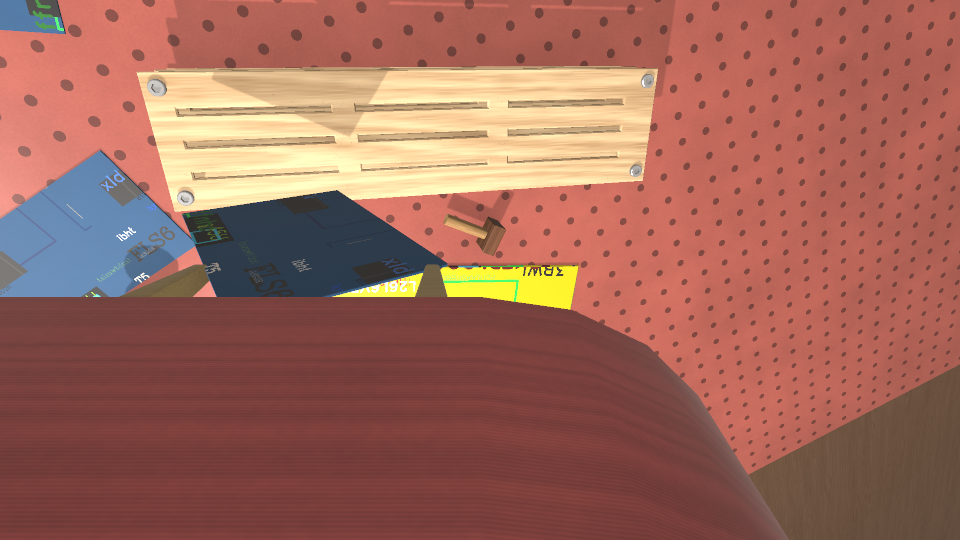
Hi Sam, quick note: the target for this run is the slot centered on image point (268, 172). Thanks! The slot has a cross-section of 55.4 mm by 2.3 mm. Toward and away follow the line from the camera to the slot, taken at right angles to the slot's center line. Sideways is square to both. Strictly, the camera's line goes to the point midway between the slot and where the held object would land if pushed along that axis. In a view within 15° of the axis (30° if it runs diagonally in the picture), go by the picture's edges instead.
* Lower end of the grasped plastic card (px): x=265, y=201
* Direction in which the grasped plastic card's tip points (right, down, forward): [-0.57, -0.36, 0.74]
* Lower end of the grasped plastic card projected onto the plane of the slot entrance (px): x=274, y=185
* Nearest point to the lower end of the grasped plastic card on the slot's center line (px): x=258, y=187
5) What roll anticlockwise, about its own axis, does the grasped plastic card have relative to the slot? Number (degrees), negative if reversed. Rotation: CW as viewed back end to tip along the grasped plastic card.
0.0
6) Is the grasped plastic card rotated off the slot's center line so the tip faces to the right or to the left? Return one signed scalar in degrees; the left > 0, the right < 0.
16.7
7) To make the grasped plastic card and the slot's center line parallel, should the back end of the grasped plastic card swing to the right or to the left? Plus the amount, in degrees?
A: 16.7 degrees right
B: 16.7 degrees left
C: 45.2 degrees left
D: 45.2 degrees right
B
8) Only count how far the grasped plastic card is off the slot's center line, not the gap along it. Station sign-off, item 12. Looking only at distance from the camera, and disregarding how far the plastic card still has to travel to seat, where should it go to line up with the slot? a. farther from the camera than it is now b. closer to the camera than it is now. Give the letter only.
b
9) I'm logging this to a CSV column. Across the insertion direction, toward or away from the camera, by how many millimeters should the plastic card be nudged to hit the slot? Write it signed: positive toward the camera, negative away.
3.8
